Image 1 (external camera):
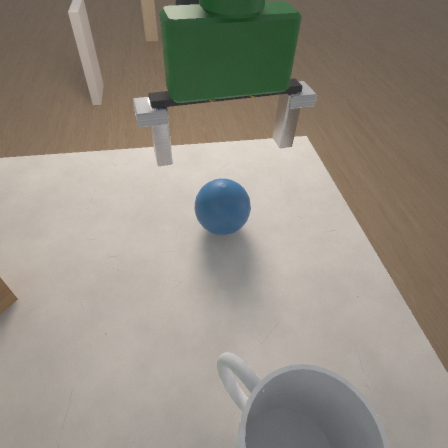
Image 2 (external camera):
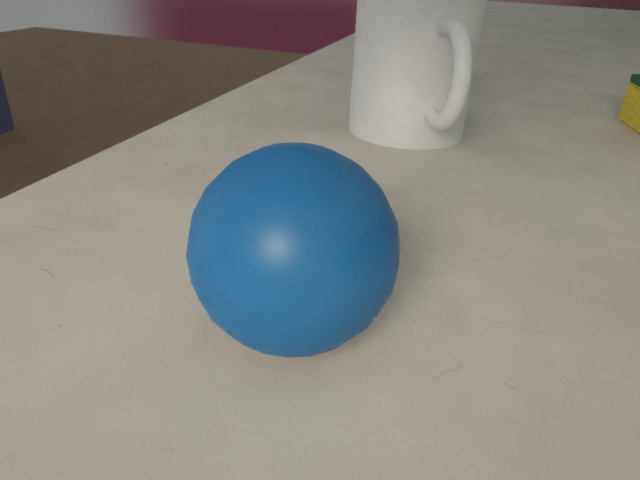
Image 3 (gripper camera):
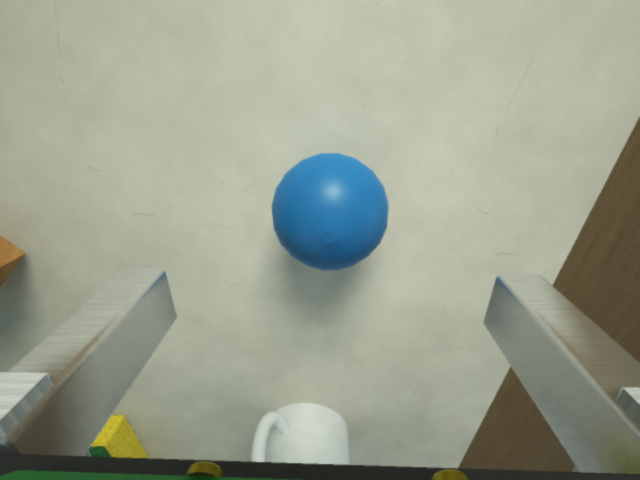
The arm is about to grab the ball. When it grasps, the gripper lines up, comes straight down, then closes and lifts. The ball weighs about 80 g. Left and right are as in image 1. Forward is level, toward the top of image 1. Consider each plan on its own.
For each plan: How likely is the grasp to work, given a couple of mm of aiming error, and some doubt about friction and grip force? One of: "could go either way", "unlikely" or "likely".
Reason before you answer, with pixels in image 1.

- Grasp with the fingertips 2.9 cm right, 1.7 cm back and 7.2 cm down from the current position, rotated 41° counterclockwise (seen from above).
Open fingertips: (222, 246) and (271, 189)
Their height above the table: 3.6 cm
Way in: clear.
The fingers overlap it by 1.7 cm from their tips.
They meet a corner or a slope.
That's too steep for friction to hold.
Answer: unlikely

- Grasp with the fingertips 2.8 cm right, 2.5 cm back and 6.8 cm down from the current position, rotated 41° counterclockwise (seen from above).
Open fingertips: (222, 250) and (272, 191)
Their height above the table: 4.0 cm
Way in: clear.
The fingers overlap it by 0.8 cm from their tips.
They only catch its edge, so the first finger pushes it aside.
Answer: unlikely
